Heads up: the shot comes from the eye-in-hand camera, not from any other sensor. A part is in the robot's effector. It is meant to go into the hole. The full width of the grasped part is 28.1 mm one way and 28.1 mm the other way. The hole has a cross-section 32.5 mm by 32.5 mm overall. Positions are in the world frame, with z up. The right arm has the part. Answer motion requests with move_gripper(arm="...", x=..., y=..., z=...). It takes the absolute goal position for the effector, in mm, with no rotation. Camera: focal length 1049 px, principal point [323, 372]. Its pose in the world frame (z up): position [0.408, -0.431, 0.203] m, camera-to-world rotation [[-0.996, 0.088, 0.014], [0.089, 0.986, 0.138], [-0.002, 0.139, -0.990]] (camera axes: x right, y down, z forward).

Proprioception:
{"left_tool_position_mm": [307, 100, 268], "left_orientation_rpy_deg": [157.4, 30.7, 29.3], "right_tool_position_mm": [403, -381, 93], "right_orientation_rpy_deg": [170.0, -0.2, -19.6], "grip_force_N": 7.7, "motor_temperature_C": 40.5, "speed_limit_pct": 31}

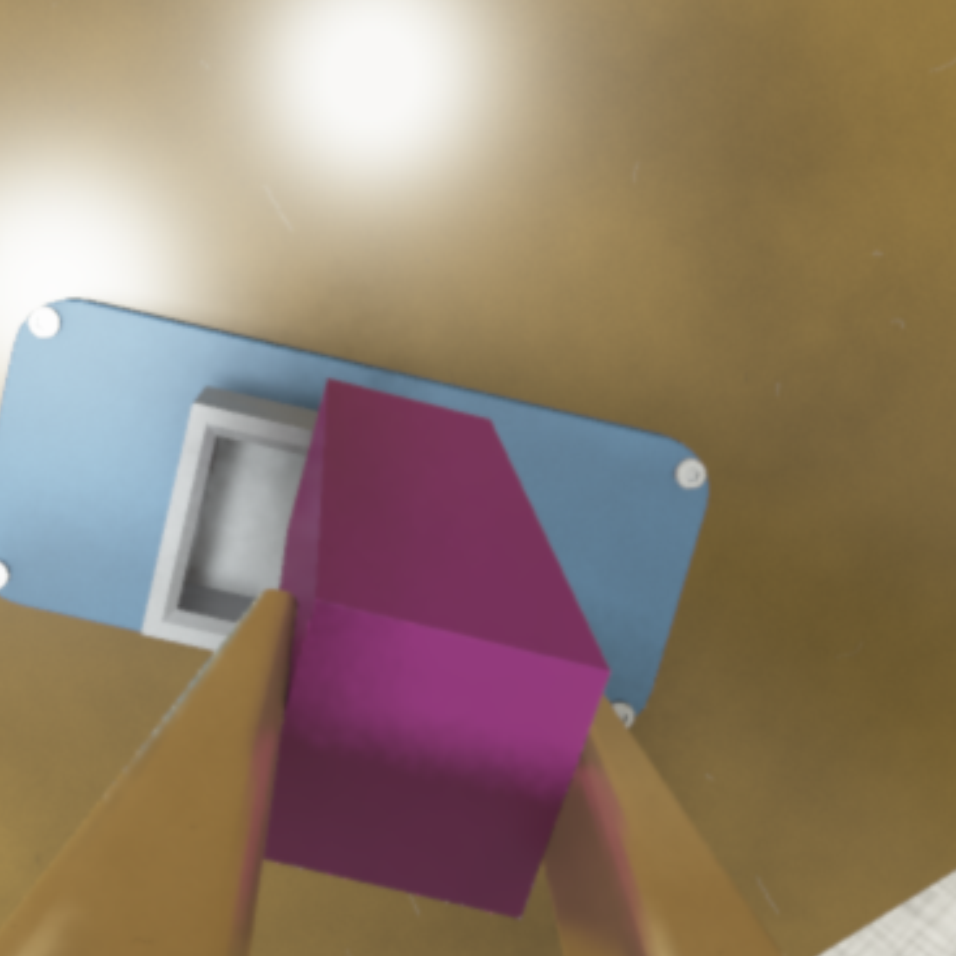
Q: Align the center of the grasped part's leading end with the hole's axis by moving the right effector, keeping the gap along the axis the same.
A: move_gripper(arm="right", x=422, y=-369, z=93)
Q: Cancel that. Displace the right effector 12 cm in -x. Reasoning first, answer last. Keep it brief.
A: Now at [403, -381, 93]
Move by [-120, 0, 0]
x: 403 - 120 = 283
y: -381 + 0 = -381
z: 93 + 0 = 93
=> move_gripper(arm="right", x=283, y=-381, z=93)
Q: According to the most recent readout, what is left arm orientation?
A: [157.4, 30.7, 29.3]
